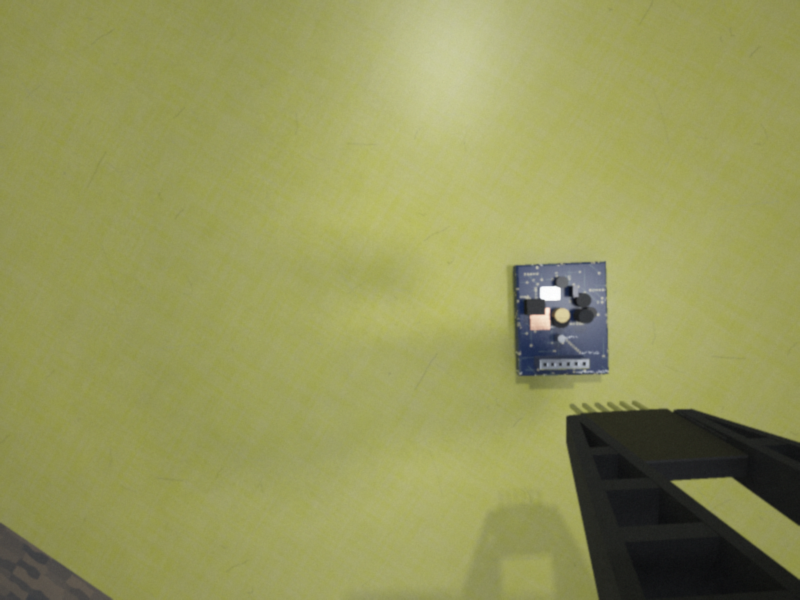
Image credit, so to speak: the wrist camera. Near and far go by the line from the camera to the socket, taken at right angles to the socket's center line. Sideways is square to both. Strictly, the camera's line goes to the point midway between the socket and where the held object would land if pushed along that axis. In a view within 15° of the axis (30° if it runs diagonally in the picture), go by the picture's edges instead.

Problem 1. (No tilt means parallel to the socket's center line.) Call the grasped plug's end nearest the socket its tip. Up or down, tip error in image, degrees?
Up 2°
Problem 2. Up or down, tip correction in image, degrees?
Down 2°
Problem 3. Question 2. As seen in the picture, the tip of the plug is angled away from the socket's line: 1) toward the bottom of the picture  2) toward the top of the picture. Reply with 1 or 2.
2
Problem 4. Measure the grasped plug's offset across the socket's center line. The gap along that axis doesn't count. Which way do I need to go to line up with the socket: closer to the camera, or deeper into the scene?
Deeper into the scene.
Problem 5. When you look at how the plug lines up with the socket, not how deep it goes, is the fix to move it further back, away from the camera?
Yes
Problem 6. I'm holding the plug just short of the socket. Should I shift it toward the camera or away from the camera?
I should shift it away from the camera.
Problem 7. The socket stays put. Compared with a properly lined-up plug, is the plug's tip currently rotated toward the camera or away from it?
The tip is rotated 8° toward the camera.
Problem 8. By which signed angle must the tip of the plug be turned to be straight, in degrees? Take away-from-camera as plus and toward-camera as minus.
+8°
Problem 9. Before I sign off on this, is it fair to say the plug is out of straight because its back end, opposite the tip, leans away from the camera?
Yes
